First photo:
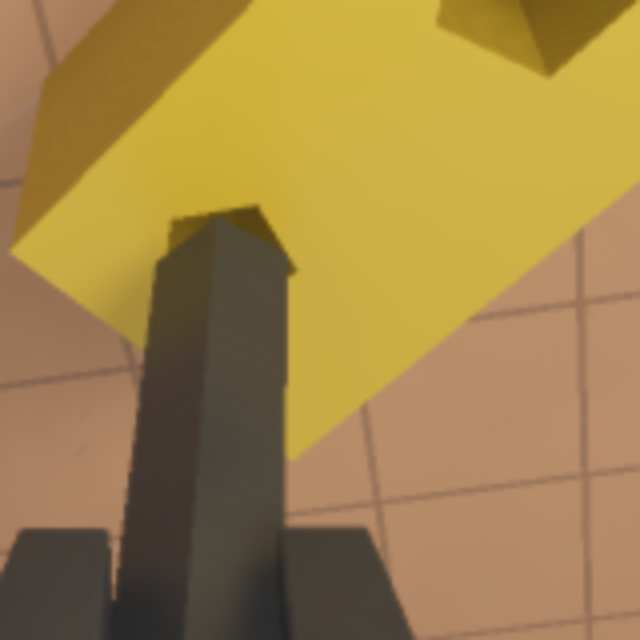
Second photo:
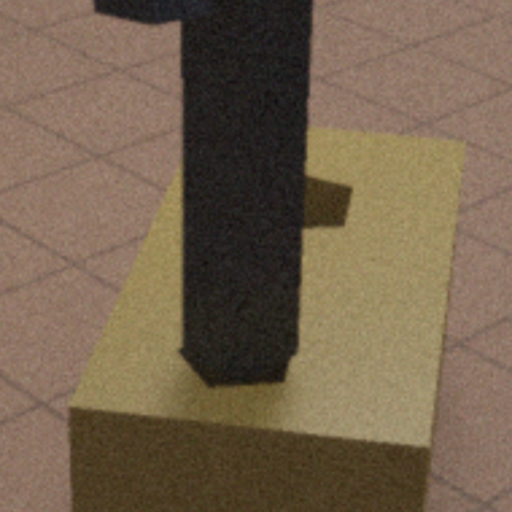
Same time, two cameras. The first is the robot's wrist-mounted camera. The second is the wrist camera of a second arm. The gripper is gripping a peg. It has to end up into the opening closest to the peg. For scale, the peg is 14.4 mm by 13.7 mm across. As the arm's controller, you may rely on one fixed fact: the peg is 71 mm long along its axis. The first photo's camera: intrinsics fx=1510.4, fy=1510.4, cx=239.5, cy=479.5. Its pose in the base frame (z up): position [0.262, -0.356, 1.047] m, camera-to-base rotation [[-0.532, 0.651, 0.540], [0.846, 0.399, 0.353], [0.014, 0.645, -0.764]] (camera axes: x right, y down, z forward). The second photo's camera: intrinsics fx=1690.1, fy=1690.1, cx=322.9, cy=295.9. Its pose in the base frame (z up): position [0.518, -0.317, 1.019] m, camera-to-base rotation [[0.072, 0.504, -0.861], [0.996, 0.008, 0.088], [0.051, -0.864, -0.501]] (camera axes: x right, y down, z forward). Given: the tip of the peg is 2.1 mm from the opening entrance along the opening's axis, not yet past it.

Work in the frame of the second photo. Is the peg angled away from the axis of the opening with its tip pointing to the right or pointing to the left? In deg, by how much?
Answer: Right, 0.6°
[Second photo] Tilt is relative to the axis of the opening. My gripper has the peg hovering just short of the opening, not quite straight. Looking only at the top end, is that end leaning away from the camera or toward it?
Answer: Toward the camera.
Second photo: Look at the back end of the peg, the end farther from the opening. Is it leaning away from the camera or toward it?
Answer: Toward it
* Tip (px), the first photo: (224, 276)
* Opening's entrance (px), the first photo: (225, 263)
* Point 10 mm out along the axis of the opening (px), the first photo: (226, 314)
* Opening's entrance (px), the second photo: (238, 357)
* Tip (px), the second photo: (239, 344)
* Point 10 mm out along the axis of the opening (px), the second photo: (240, 288)
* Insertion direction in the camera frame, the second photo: [-0.05, 0.86, 0.50]
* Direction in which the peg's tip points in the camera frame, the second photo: [-0.04, 0.83, 0.56]
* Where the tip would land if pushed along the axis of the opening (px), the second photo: (239, 358)
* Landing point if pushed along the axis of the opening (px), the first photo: (224, 265)
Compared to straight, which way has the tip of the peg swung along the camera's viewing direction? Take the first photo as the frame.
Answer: Toward the camera
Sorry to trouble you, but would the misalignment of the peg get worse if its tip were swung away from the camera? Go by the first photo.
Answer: No
